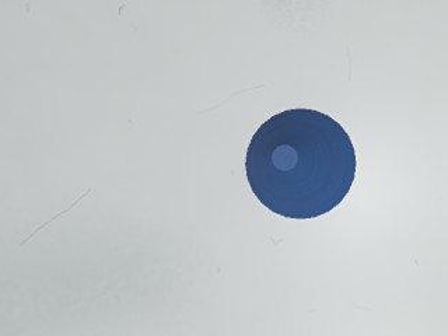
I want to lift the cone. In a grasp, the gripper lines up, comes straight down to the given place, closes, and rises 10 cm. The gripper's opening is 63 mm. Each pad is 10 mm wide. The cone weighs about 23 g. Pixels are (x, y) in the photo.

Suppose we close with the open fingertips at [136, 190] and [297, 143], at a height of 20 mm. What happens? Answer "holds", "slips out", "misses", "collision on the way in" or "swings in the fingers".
collision on the way in
